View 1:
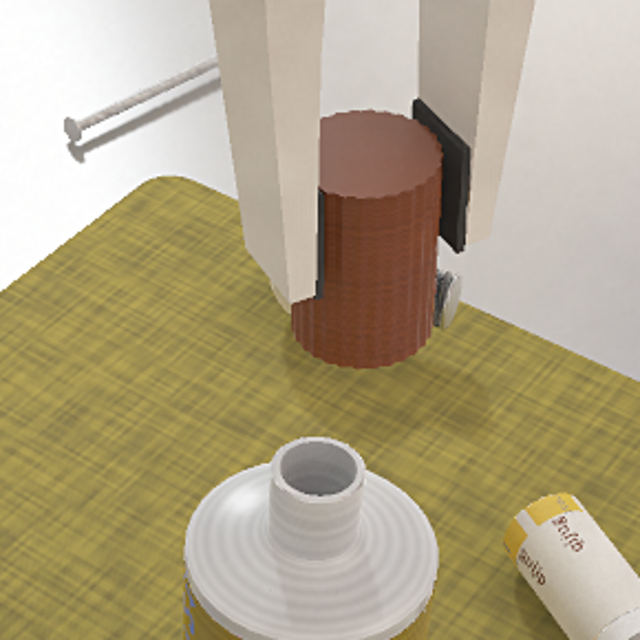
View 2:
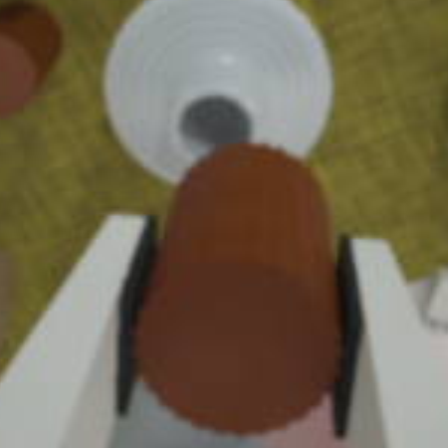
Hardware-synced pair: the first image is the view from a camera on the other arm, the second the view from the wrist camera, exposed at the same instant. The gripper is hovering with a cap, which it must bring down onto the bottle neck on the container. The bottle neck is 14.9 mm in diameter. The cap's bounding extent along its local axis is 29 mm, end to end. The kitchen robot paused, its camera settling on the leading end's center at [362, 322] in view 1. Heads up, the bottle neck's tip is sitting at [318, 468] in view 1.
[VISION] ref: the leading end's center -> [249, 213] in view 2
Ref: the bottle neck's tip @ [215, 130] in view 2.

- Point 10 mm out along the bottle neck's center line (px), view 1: [322, 421]
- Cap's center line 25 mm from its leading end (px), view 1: [365, 179]
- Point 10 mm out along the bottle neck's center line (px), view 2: [213, 156]
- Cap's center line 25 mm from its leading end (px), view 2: [239, 325]
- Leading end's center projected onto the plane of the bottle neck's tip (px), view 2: [248, 131]
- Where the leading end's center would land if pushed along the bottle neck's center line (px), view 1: [348, 457]
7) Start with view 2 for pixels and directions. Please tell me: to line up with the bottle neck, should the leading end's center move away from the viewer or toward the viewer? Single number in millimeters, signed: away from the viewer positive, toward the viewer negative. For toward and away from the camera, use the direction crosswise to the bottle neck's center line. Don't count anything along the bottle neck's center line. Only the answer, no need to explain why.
0
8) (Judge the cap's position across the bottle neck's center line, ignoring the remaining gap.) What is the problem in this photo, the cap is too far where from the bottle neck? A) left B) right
B
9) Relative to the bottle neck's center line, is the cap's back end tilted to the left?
Yes
